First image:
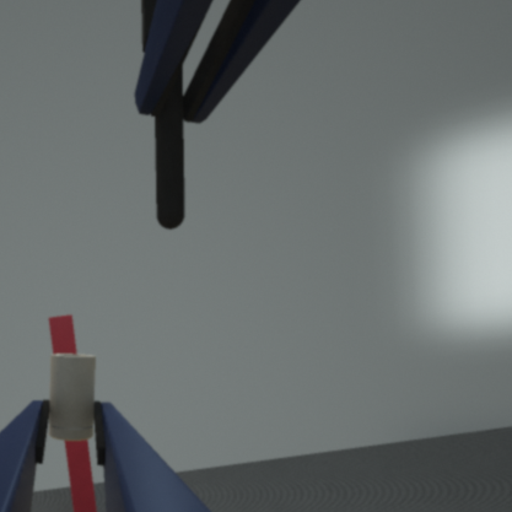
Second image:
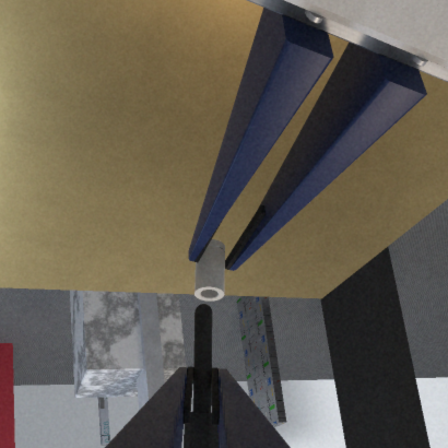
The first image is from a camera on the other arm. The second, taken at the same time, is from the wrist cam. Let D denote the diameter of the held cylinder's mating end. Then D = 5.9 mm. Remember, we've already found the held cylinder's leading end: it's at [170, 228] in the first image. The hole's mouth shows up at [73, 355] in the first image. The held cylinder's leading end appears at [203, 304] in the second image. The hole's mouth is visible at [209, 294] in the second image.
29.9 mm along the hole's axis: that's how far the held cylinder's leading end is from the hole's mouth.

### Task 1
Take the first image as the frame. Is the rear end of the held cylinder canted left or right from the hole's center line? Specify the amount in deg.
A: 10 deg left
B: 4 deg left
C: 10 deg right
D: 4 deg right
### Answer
B

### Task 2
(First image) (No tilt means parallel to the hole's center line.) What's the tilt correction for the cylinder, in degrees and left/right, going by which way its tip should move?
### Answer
4° left

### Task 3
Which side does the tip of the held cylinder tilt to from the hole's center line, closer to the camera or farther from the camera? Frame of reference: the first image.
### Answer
closer

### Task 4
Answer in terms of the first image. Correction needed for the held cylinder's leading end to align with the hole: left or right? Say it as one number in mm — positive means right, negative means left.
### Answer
-22

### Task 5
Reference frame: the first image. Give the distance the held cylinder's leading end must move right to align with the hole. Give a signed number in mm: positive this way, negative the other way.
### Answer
-22

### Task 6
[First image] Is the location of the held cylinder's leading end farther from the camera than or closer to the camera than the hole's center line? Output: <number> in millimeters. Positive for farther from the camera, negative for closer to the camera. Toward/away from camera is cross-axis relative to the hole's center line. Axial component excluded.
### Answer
-44

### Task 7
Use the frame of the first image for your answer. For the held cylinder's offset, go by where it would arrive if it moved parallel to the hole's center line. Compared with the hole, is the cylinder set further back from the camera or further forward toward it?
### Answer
Further forward

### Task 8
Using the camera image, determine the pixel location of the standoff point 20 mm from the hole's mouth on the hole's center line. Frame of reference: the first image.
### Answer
[75, 284]

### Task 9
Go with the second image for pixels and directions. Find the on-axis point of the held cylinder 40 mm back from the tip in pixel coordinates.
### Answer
[201, 422]

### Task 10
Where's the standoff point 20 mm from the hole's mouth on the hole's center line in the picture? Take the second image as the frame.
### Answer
[208, 336]

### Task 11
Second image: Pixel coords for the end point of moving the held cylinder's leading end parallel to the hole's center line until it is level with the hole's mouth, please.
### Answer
[206, 228]

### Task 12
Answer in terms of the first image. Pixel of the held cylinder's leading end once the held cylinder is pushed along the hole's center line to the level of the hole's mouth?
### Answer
[163, 371]
